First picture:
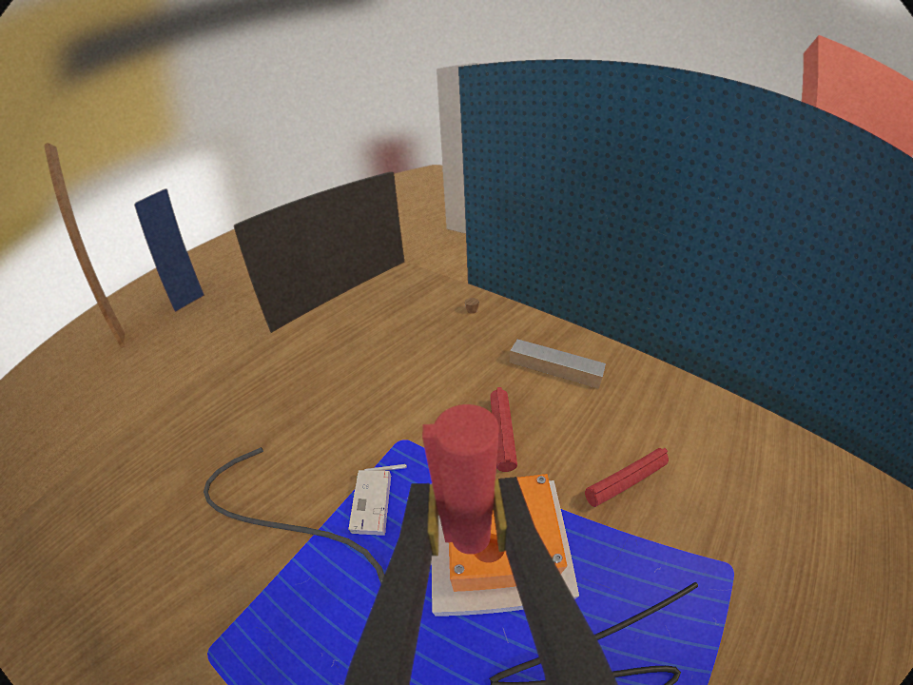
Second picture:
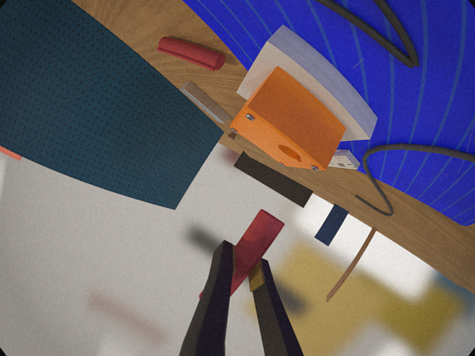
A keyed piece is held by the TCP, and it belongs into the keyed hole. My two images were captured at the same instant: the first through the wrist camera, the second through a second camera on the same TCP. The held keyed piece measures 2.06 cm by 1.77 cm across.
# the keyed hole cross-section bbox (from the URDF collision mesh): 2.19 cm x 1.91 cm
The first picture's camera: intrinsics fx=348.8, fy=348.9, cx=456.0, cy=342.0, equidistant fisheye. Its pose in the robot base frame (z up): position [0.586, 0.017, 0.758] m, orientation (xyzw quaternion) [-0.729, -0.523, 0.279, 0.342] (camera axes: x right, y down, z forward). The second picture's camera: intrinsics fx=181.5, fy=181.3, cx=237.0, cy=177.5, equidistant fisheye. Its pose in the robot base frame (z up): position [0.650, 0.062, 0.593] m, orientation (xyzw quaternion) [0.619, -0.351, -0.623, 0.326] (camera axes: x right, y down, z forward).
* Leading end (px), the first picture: (470, 537)
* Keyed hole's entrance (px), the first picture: (488, 547)
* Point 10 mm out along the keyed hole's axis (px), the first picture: (489, 542)
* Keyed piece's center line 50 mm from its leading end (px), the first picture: (468, 487)
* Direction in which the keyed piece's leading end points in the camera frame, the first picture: [0.05, 0.79, 0.61]
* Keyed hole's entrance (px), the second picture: (289, 152)
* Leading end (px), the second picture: (271, 215)
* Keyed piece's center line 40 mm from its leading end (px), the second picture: (239, 261)
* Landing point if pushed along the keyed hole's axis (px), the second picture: (305, 160)
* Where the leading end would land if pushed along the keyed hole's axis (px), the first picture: (471, 562)
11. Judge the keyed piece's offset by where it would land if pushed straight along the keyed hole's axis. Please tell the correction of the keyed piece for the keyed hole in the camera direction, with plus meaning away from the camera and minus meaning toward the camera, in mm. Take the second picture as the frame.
+3.4 mm
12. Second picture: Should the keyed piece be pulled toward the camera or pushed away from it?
pushed
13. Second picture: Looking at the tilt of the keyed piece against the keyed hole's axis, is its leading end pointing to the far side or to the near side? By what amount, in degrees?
0°
